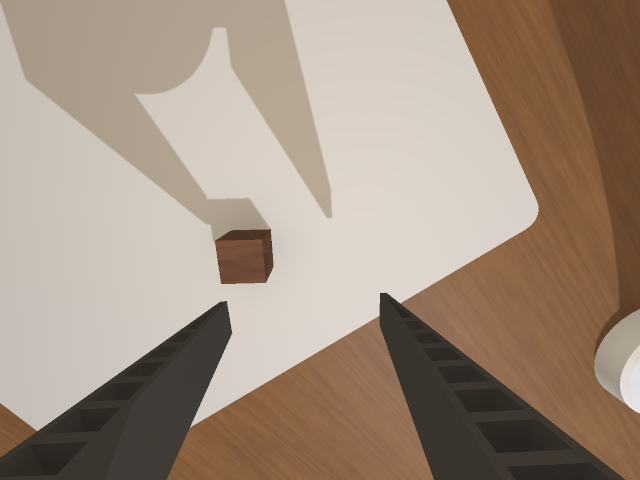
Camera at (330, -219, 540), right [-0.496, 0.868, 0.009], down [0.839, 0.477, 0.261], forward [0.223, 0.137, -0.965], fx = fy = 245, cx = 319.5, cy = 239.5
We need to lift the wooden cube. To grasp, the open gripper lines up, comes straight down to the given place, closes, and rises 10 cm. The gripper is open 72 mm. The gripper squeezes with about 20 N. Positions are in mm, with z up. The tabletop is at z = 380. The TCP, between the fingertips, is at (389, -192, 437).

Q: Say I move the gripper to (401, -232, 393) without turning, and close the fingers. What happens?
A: It's held firmly, and lifts cleanly.

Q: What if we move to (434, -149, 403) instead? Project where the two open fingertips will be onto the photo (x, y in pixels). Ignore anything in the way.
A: (278, 367) and (384, 361)

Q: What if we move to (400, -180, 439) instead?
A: (243, 347) and (390, 340)
